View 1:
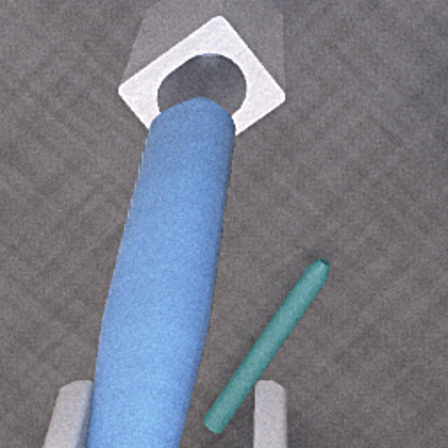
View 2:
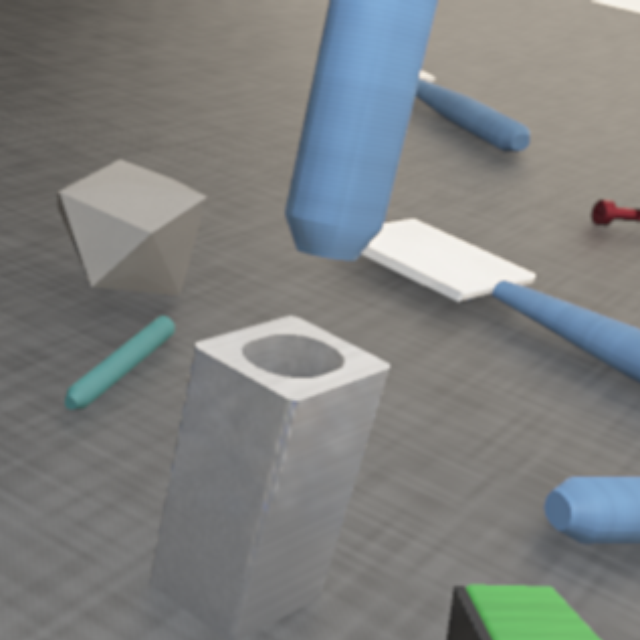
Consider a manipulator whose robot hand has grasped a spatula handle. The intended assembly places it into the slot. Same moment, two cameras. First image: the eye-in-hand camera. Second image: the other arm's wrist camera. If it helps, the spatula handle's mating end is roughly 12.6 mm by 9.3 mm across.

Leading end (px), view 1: [195, 115]
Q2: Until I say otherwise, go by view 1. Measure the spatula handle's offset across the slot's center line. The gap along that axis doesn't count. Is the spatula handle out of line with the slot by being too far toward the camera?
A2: Yes
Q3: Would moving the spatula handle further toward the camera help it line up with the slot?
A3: No
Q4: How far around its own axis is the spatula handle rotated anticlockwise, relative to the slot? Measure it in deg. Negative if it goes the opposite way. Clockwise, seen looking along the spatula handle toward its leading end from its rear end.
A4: -14
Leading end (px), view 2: [326, 255]
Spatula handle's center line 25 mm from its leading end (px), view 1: [172, 235]
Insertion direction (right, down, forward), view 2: [-0.14, 0.82, 0.56]
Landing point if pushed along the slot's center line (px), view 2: [298, 364]
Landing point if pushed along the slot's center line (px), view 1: [201, 77]
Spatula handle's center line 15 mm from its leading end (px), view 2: [355, 124]
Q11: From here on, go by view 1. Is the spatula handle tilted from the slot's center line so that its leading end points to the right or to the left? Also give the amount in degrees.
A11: Right, 1°
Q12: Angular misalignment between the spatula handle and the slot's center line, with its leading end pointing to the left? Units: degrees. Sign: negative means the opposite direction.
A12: -1
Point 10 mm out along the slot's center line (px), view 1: [197, 119]
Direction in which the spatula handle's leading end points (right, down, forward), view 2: [-0.16, 0.92, 0.35]
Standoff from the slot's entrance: 0.0146 m
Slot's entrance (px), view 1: [201, 93]
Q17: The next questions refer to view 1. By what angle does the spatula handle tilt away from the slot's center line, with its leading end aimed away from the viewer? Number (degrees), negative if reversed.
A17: -13
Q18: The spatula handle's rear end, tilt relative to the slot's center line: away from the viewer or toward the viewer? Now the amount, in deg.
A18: Away, 13°
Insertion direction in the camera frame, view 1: [0.00, -0.25, 0.97]
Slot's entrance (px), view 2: [293, 355]
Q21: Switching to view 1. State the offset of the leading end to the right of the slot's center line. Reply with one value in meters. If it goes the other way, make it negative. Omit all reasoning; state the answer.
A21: -0.0004
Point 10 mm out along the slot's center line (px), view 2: [311, 282]
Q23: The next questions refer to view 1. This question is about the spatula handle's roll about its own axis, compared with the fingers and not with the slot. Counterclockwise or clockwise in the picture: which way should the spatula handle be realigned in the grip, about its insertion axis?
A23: clockwise
